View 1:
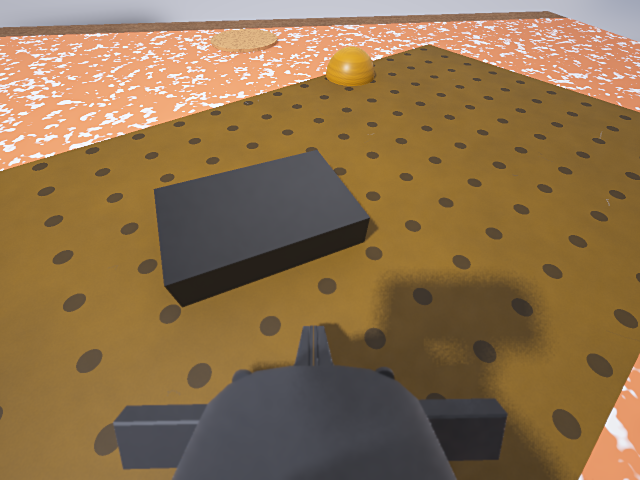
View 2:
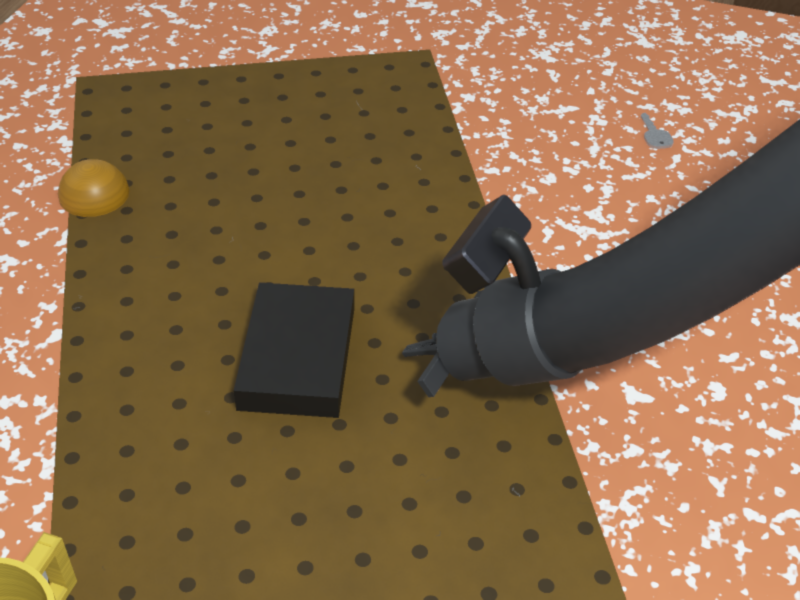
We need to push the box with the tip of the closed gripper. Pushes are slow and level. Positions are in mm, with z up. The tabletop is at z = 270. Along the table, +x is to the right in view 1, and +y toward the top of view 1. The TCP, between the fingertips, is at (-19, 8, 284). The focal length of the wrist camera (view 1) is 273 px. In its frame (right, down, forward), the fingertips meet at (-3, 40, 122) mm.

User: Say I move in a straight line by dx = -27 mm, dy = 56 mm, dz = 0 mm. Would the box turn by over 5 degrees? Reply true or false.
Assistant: false

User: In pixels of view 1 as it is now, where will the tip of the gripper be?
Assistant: (267, 232)

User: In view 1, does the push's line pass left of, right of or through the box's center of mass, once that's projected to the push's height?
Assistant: Through it
